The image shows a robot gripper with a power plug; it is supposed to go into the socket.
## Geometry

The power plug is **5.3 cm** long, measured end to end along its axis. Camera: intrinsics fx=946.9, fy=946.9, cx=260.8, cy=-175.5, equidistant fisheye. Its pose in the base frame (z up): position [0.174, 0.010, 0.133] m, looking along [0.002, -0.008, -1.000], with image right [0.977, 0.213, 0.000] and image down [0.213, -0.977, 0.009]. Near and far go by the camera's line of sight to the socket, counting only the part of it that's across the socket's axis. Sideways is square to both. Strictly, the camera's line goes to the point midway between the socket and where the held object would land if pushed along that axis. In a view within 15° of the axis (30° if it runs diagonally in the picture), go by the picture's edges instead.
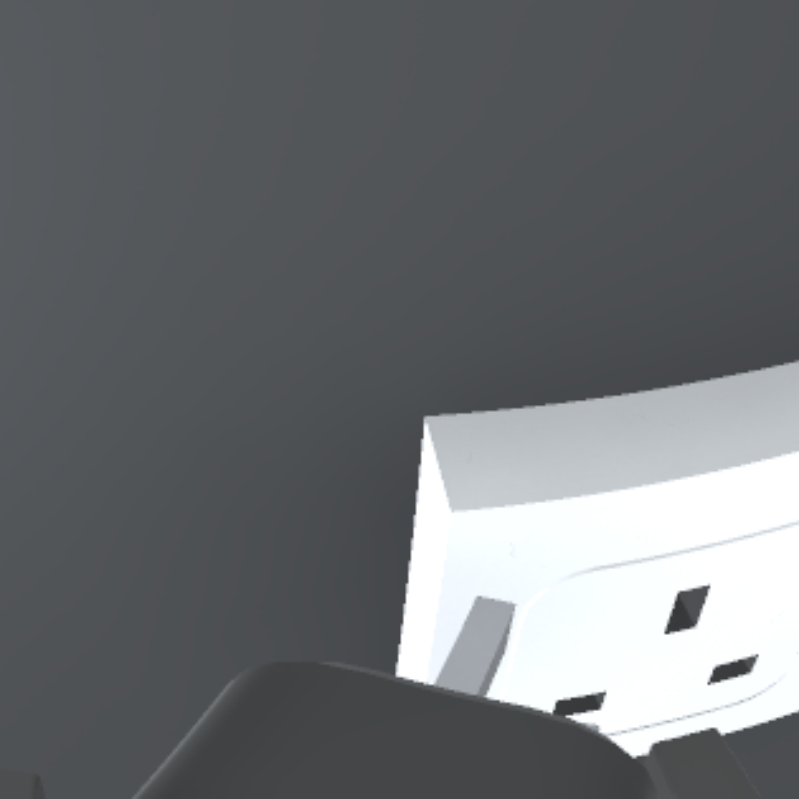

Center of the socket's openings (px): [674, 646]
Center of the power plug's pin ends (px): [484, 662]
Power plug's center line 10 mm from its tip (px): [453, 728]
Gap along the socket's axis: 8.8 mm
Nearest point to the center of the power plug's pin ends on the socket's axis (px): [697, 693]
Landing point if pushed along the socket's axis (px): [469, 607]

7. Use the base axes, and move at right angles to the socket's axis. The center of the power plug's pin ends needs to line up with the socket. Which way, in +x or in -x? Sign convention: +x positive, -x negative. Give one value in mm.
30.8

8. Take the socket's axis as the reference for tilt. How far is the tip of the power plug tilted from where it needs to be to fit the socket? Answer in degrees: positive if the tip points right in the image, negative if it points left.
+26°

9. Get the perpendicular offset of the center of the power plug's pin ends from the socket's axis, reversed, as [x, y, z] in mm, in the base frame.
[30.8, -9.0, 0.0]

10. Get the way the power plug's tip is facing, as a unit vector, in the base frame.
[0.45, 0.12, -0.89]

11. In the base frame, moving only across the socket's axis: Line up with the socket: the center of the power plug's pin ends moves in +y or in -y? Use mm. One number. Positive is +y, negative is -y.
-9.0

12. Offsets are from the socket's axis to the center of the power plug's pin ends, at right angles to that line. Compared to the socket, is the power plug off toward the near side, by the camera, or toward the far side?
Toward the near side, 24.6 mm.

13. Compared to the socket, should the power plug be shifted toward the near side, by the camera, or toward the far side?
Toward the far side, 24.6 mm.

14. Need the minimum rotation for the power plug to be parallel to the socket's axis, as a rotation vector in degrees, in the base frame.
[-7, 27, 0]
